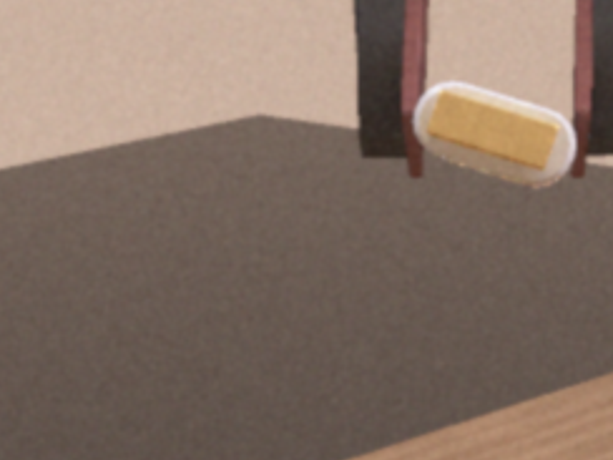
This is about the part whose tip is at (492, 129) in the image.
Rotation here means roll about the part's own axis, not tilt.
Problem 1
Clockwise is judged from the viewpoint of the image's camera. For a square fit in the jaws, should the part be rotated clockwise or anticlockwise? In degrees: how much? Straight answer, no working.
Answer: anticlockwise, 18 deg
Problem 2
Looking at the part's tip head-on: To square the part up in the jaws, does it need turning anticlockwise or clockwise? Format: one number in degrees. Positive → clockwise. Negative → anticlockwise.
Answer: -18
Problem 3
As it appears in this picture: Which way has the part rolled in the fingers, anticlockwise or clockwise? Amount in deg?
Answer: clockwise, 18 deg
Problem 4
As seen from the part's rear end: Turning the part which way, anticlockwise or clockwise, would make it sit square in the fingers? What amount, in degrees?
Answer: clockwise, 18 deg
